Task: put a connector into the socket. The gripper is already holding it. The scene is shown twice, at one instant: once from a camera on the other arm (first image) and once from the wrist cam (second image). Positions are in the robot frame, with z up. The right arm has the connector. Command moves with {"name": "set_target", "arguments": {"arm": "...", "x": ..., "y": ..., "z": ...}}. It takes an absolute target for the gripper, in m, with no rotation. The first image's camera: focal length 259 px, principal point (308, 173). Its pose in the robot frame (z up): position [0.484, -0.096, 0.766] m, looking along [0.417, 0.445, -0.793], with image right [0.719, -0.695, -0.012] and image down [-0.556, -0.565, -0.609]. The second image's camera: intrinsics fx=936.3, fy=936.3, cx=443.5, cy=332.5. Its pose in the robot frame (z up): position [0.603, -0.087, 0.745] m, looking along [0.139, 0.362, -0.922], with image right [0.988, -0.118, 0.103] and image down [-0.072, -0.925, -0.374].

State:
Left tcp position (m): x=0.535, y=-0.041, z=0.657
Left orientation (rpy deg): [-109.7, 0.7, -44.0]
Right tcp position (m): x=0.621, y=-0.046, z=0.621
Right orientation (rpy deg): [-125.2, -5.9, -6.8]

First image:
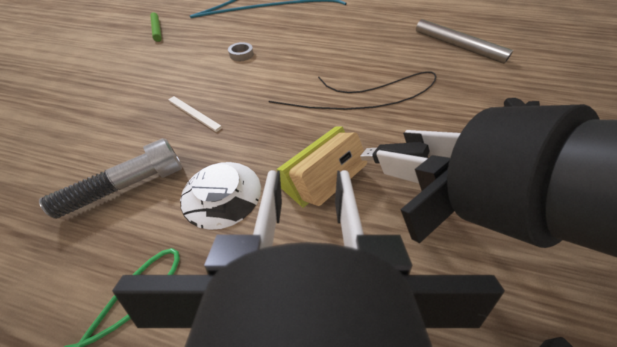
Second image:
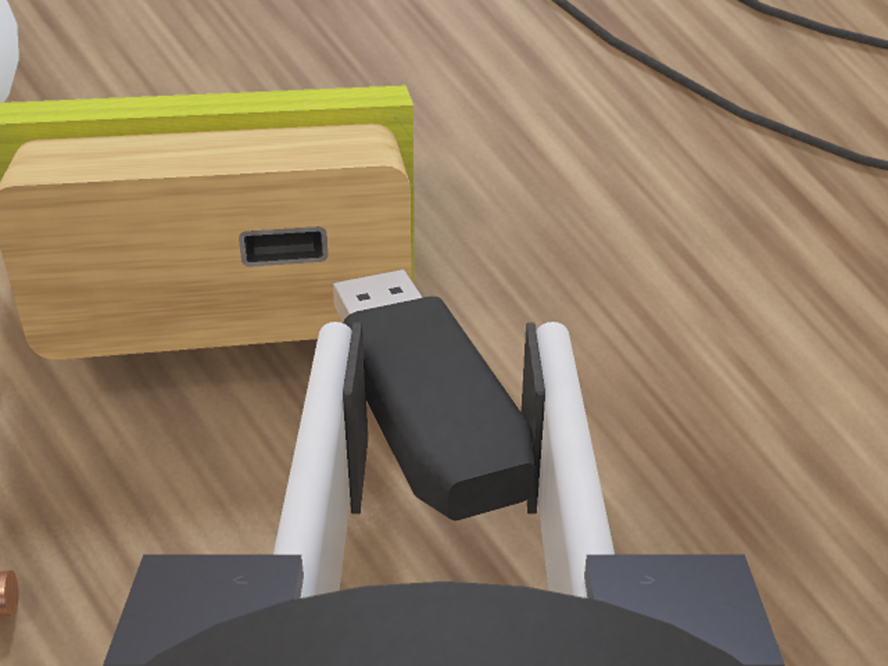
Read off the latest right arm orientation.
[-125.2, -5.9, -6.8]
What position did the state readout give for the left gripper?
x=0.535, y=-0.041, z=0.657
